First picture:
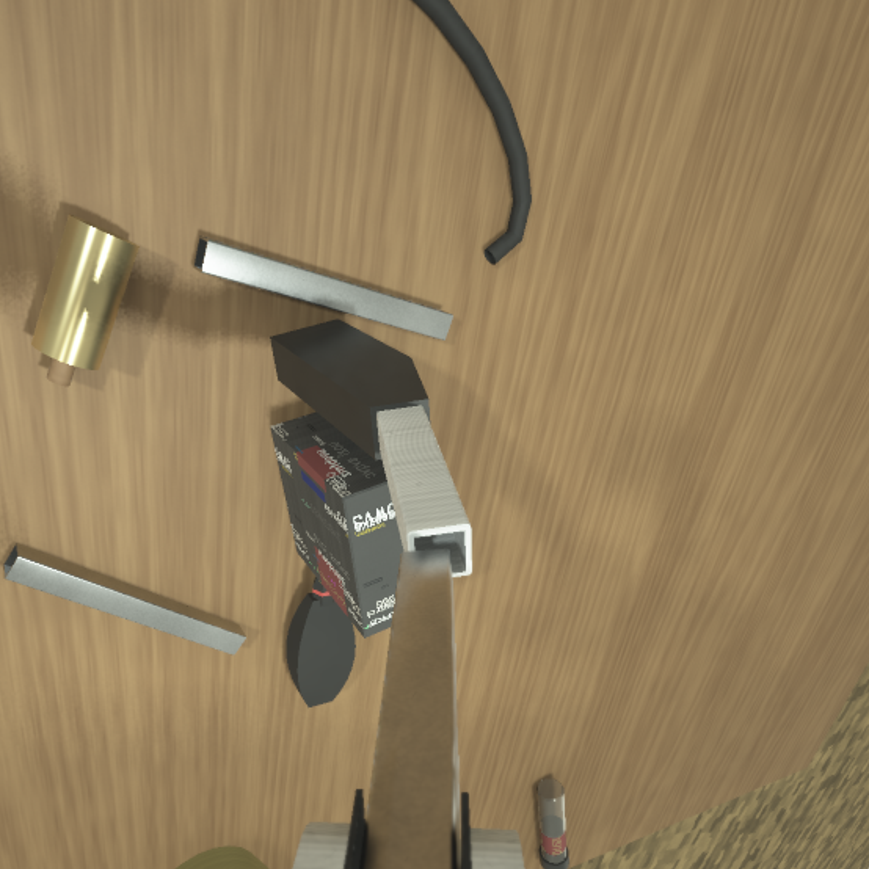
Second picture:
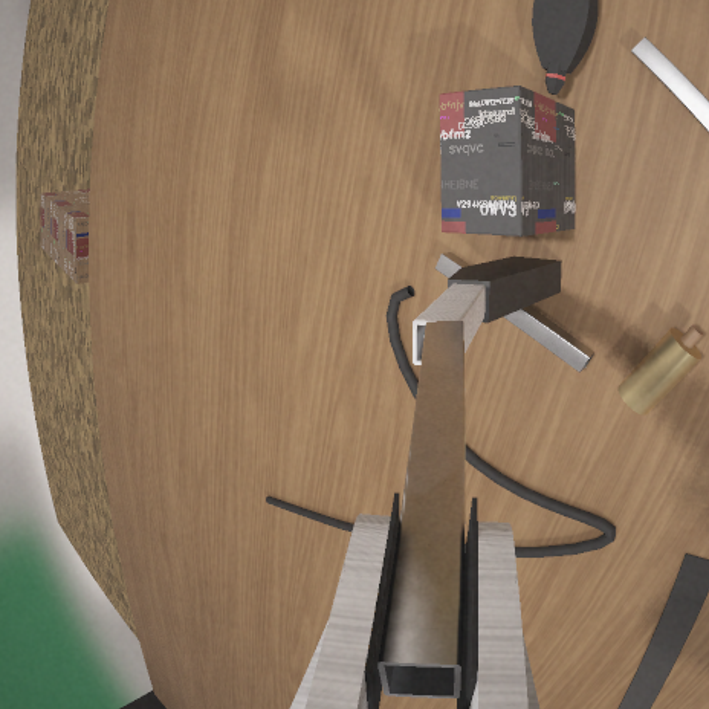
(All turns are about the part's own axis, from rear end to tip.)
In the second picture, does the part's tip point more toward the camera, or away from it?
Away

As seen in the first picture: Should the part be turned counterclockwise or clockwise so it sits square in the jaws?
Clockwise
